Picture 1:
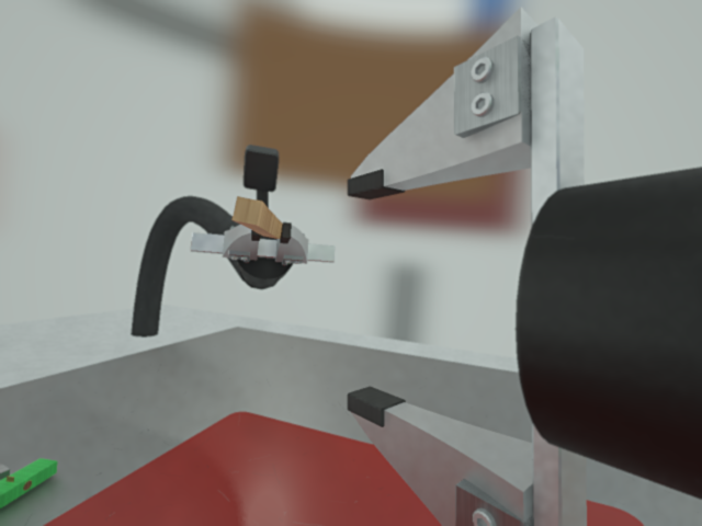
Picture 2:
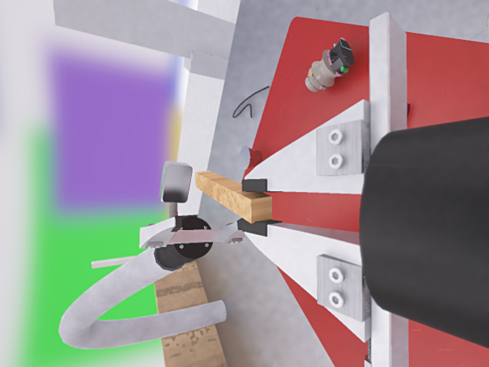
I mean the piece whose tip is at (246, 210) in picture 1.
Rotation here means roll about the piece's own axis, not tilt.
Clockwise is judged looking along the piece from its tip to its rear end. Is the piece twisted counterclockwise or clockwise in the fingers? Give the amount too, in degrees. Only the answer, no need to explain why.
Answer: Clockwise, 7 degrees
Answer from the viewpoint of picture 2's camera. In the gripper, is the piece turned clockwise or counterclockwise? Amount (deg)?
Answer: Counterclockwise, 7 degrees
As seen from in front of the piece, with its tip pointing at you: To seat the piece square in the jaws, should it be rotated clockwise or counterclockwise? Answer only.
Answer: Counterclockwise
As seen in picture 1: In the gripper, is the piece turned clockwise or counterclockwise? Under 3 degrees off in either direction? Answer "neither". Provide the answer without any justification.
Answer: Clockwise
